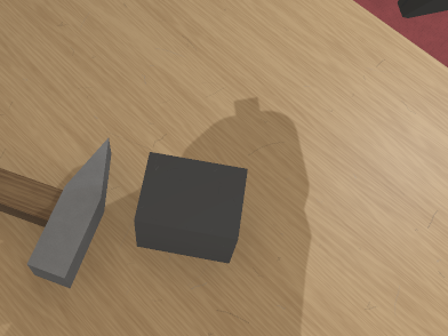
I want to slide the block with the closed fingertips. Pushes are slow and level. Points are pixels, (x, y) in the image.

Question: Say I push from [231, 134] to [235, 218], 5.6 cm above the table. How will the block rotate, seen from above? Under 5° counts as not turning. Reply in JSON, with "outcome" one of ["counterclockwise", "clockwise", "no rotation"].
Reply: {"outcome": "clockwise"}
